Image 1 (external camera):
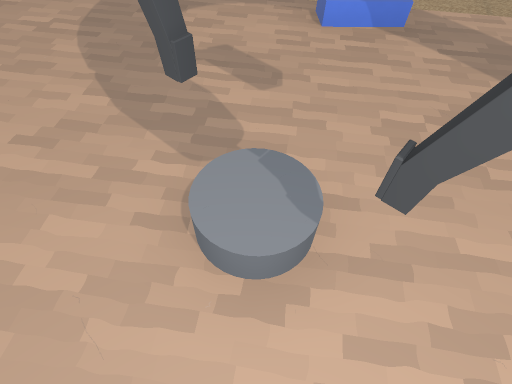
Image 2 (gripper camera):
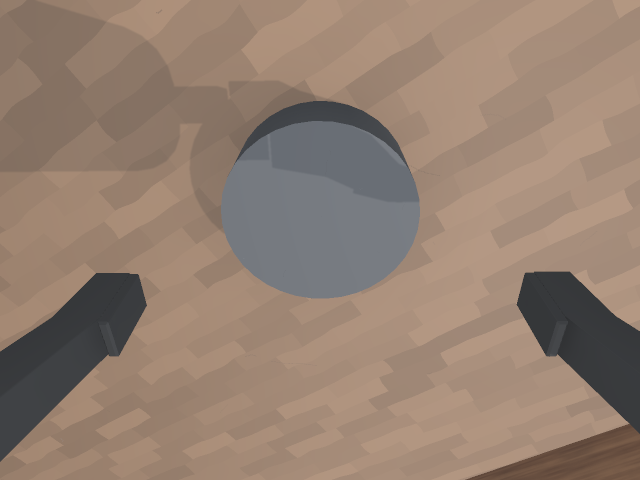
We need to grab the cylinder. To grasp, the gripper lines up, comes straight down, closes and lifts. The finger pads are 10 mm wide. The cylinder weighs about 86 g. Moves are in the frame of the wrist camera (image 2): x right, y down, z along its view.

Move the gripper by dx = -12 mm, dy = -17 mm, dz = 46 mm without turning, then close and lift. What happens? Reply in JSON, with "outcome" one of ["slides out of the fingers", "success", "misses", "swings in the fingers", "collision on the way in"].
{"outcome": "success"}

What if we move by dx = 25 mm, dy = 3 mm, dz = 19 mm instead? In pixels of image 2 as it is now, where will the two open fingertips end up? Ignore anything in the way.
(250, 292) and (575, 291)

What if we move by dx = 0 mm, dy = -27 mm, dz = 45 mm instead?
(192, 201) and (463, 199)

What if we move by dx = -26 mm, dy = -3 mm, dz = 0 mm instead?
(42, 276) and (416, 274)

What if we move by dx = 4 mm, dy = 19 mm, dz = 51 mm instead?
(208, 325) and (469, 325)
